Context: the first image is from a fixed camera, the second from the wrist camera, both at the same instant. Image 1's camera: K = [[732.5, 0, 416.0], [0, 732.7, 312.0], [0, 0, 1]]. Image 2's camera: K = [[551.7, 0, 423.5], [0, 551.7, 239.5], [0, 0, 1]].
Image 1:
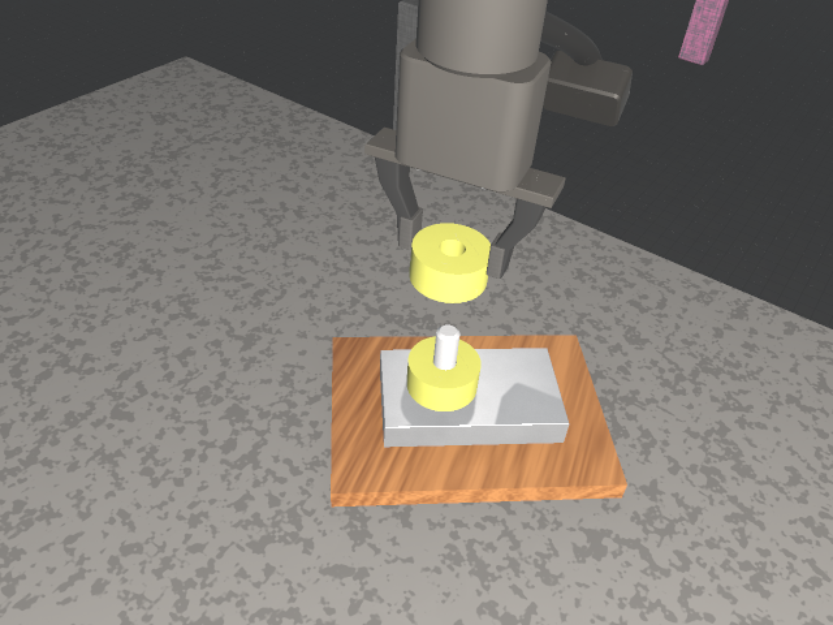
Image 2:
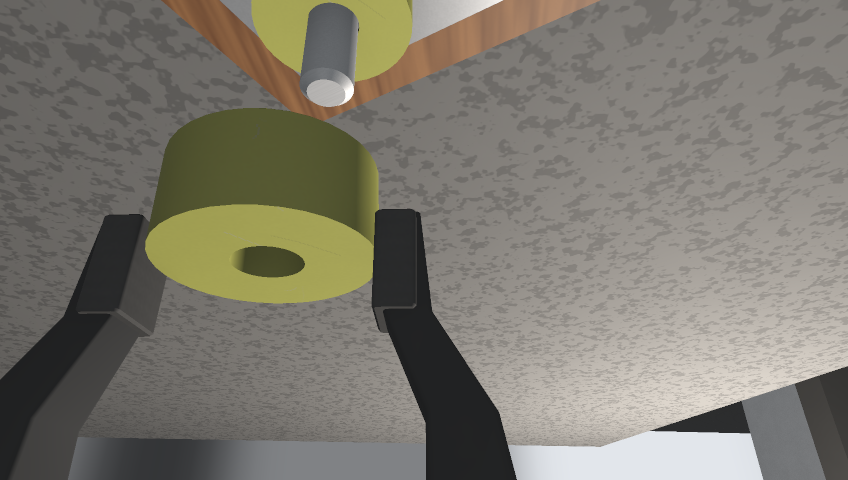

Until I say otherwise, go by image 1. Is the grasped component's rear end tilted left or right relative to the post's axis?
right

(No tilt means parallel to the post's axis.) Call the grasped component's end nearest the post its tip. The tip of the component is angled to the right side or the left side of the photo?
It is angled to the left side.

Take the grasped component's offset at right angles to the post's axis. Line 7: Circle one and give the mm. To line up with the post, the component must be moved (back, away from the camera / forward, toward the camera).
Forward, toward the camera, 10.4 mm

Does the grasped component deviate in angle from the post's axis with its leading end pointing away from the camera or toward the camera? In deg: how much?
away, 1°

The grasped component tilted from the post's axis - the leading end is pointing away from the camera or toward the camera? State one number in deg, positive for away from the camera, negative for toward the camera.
1
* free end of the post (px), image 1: [448, 330]
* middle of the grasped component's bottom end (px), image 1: [448, 276]
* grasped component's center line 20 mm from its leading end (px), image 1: [452, 248]
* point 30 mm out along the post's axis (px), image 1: [453, 291]
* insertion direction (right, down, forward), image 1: [-0.06, 0.74, 0.67]
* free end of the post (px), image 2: [326, 93]
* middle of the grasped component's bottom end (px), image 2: [276, 176]
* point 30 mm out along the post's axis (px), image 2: [316, 190]
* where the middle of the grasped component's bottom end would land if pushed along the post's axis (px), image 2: [291, 69]
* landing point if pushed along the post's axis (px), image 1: [443, 318]
